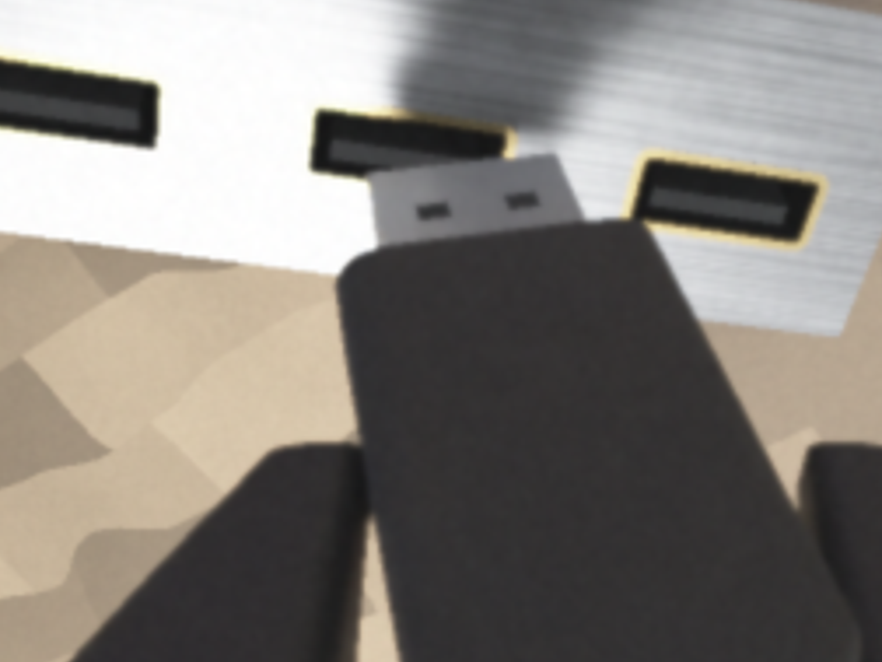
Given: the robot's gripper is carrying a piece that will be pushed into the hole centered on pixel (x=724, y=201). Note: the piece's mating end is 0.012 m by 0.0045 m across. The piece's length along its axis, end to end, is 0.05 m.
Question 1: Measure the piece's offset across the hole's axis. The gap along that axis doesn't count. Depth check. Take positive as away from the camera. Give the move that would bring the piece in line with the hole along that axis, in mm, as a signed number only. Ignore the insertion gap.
+7.8

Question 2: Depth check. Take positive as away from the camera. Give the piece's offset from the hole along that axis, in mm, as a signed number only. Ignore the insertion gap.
-7.8

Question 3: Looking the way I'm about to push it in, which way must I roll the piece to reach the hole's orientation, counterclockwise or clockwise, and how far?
Clockwise, 13°.

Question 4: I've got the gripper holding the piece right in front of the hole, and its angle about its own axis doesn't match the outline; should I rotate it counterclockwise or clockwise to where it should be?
Rotate it 13° clockwise.

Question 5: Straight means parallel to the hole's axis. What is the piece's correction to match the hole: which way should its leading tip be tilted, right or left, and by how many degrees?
Right, 7 degrees

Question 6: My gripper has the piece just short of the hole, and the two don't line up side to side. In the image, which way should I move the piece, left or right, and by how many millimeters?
Right, 16.4 mm
